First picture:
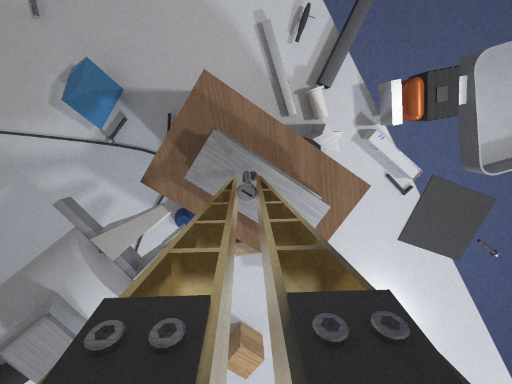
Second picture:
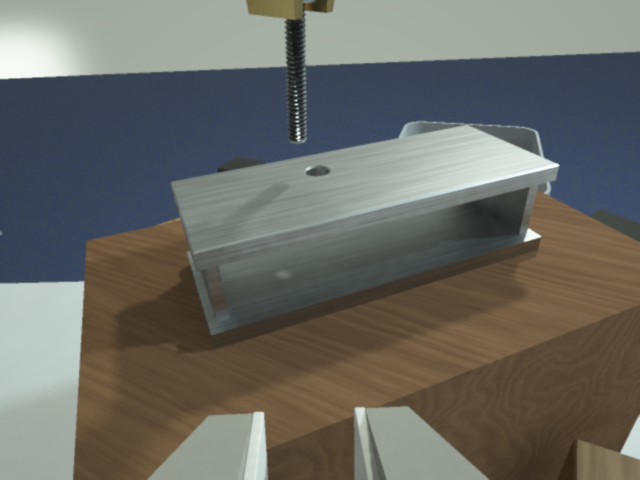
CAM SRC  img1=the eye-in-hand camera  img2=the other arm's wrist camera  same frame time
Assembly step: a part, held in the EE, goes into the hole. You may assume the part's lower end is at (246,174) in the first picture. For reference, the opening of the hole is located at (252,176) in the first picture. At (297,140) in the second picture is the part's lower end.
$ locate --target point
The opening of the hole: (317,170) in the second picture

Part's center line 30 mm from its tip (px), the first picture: (246,189)
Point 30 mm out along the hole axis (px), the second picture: (311,53)
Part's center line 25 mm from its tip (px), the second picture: (295,35)
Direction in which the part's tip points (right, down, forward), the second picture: [-0.01, 0.83, 0.56]
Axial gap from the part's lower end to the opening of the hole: 9.4 mm
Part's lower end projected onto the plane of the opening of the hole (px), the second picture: (299,173)
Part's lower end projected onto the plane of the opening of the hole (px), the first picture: (246,171)
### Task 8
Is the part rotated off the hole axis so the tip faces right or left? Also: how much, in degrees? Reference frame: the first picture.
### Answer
0 degrees
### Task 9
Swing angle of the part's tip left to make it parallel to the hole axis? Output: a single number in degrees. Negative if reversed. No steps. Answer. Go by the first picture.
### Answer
0
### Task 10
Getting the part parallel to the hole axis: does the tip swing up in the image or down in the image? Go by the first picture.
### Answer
Down
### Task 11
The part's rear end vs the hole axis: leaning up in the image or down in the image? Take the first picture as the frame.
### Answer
Down
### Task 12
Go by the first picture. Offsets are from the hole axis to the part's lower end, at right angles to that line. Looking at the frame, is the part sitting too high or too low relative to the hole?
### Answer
Too high
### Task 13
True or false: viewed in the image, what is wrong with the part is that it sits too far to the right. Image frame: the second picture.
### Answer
False
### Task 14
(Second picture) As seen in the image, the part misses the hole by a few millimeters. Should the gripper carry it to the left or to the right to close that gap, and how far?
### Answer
To the right, 4.9 mm
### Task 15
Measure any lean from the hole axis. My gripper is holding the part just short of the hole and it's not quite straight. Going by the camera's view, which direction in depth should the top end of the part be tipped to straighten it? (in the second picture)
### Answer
Away from the camera
